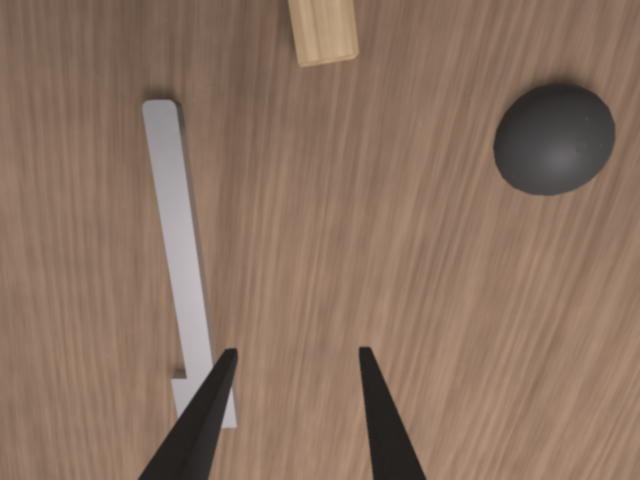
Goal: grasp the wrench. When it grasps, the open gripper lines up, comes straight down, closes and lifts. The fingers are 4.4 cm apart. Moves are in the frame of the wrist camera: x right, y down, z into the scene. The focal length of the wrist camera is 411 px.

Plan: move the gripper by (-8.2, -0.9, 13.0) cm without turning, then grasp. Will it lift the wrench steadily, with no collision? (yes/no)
yes

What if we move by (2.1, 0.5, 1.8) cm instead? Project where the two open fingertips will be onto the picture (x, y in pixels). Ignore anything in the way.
(297, 355) and (405, 353)

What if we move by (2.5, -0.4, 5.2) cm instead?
(309, 317) and (399, 315)

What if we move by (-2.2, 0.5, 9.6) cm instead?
(233, 317) and (306, 316)

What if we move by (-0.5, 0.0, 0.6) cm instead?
(228, 349) and (345, 348)

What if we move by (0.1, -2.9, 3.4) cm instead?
(254, 268) and (353, 267)

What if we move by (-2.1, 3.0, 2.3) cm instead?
(199, 410) and (304, 408)

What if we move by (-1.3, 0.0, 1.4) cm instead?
(211, 344) and (321, 342)

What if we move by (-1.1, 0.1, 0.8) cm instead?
(213, 350) and (328, 348)
